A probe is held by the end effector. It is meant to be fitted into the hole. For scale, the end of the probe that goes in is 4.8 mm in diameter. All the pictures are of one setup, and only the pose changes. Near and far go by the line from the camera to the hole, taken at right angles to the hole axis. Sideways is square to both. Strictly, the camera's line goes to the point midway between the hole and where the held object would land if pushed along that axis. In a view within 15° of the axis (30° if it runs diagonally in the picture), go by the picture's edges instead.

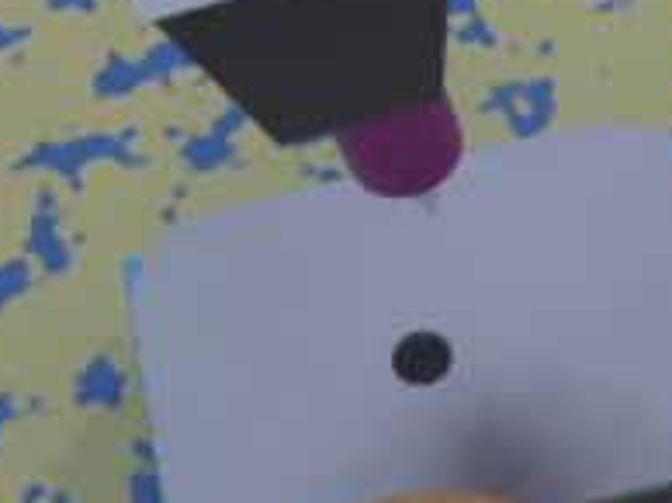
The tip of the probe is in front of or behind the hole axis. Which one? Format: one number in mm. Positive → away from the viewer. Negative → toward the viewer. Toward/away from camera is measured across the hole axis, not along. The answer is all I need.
4.7
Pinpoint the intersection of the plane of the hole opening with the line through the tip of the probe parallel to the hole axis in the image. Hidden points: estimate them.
(463, 309)

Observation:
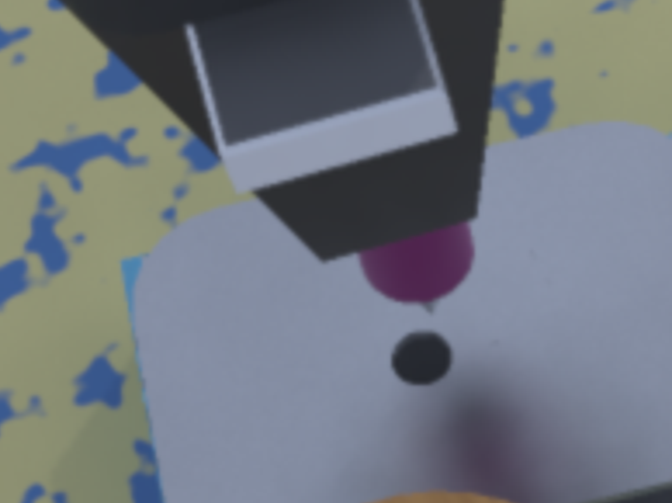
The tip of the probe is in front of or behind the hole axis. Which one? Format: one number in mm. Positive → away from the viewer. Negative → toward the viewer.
1.8
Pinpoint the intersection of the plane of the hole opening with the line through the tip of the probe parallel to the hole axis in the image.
(440, 338)

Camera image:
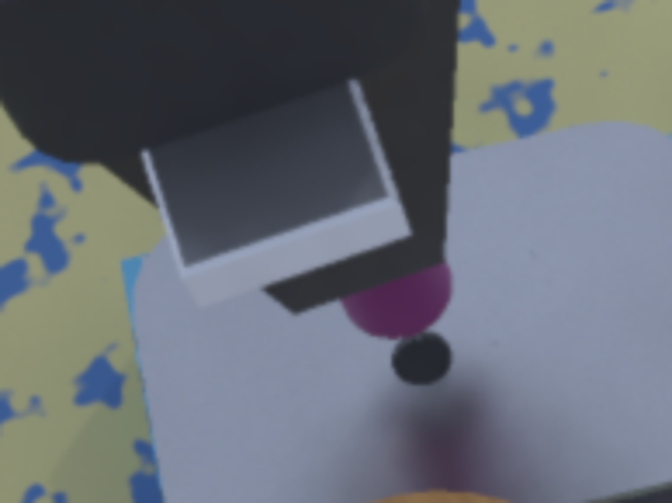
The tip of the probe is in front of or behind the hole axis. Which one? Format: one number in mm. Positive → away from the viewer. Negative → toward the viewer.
1.3
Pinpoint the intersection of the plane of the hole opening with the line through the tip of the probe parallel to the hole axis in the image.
(422, 347)

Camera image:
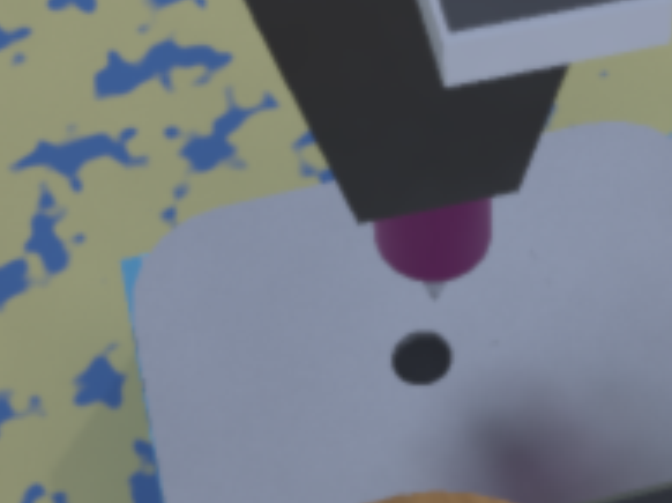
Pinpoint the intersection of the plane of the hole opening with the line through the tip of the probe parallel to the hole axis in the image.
(453, 351)

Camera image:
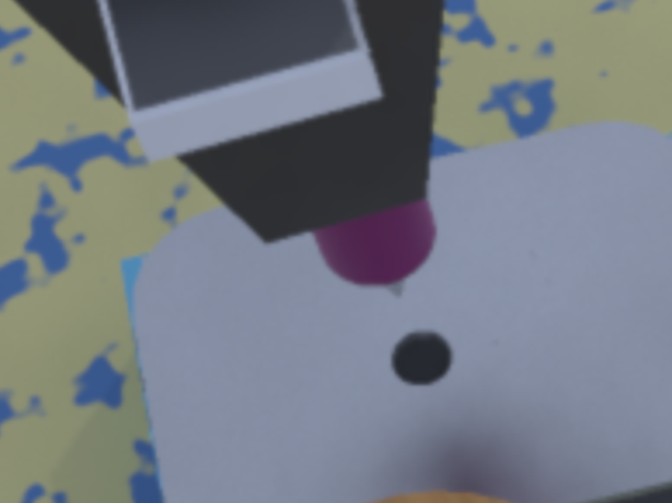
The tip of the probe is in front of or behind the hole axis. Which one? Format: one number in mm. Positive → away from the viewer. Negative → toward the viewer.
0.0
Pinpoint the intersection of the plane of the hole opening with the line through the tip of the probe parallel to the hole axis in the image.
(421, 358)

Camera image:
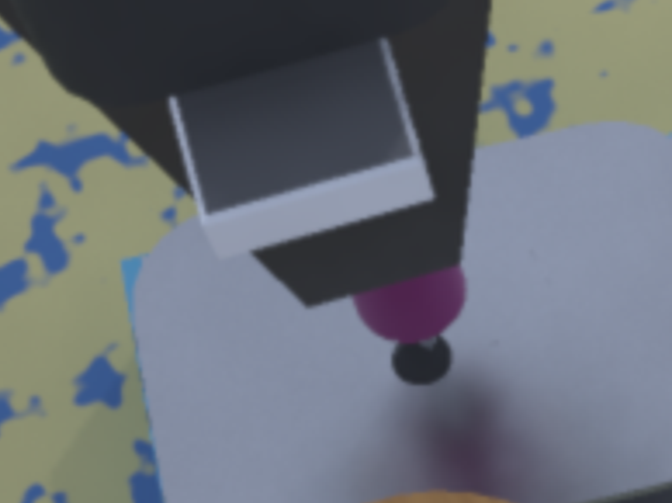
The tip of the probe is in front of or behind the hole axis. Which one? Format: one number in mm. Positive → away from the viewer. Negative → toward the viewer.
0.0
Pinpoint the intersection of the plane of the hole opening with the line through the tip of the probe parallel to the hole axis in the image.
(432, 354)

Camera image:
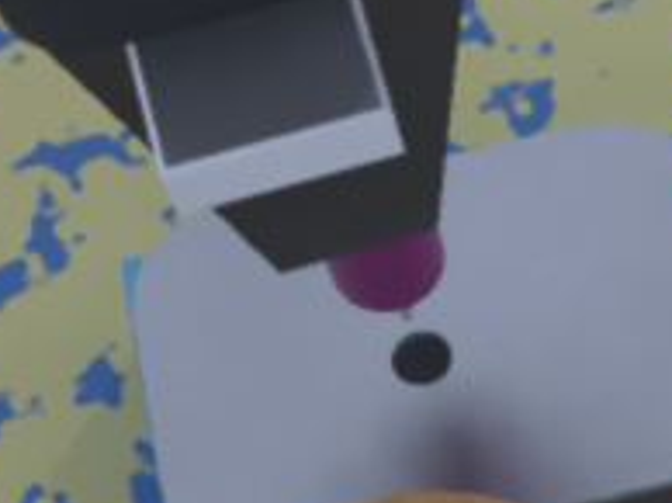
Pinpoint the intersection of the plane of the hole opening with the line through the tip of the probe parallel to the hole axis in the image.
(422, 357)

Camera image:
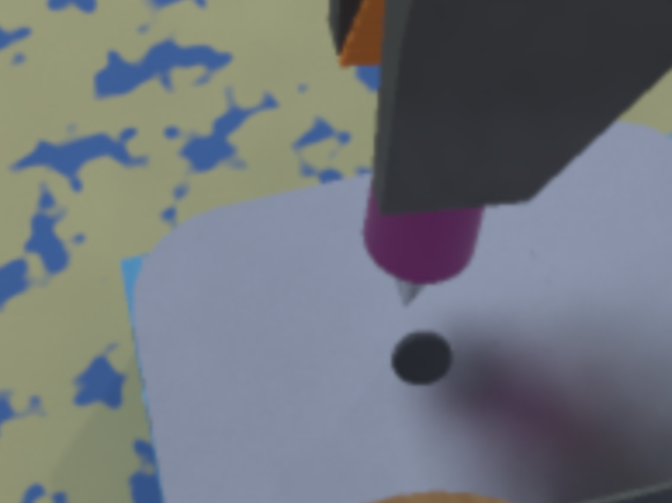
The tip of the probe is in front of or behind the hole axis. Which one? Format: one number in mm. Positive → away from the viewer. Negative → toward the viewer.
5.3
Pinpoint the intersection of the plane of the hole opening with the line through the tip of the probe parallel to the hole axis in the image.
(411, 321)
